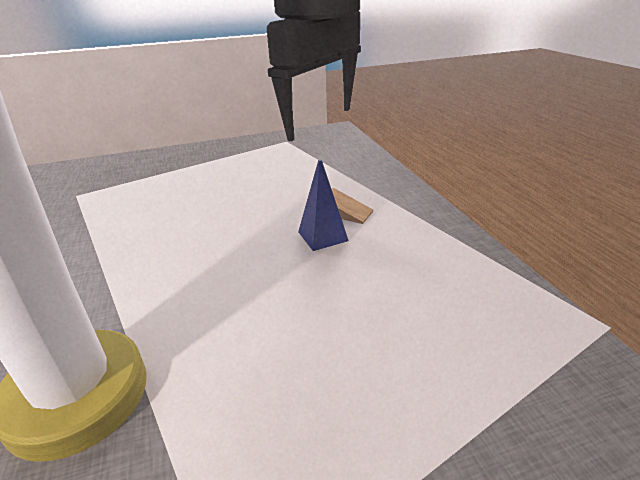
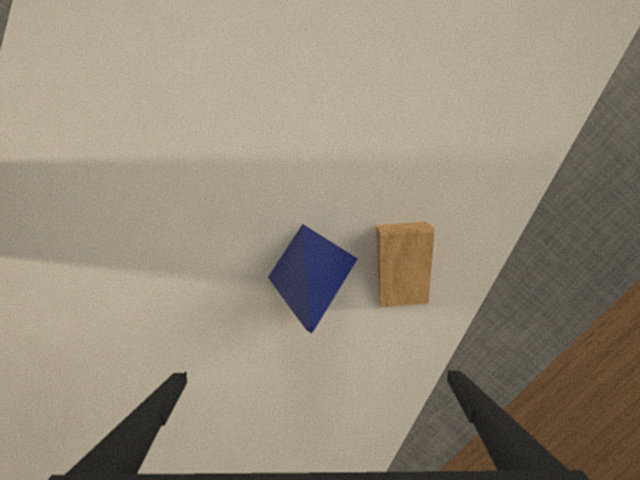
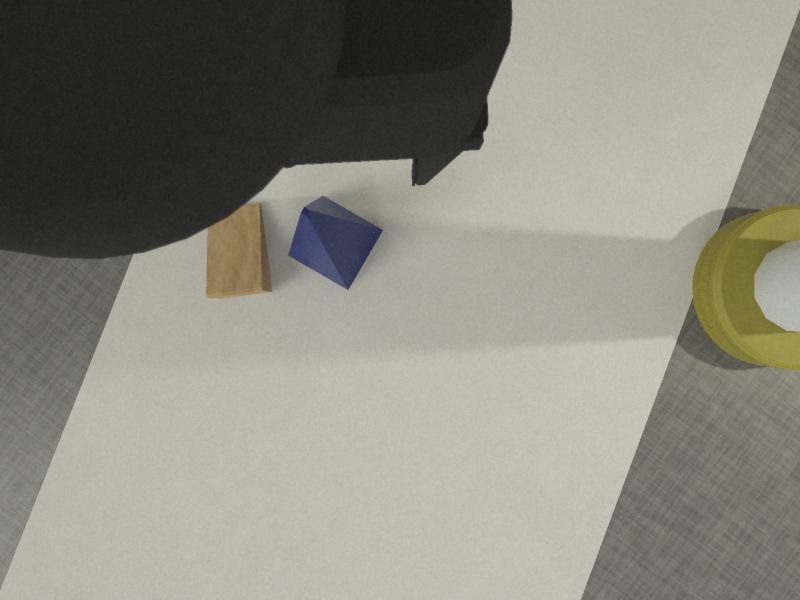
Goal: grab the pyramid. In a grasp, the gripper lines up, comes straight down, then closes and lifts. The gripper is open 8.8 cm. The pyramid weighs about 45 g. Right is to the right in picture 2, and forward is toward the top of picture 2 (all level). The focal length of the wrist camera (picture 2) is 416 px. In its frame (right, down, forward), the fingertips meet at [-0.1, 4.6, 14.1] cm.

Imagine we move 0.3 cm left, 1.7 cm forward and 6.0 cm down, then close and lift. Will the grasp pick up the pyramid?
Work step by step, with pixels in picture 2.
Open fingertips: [217, 274] and [404, 273]
Their height above the table: 5.9 cm
Way in: clear.
Between the pads: nothing. They close 0.4 cm to the side of it.
Answer: No.

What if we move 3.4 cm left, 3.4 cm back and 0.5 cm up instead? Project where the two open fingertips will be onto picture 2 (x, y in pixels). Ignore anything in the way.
[91, 474] and [347, 472]
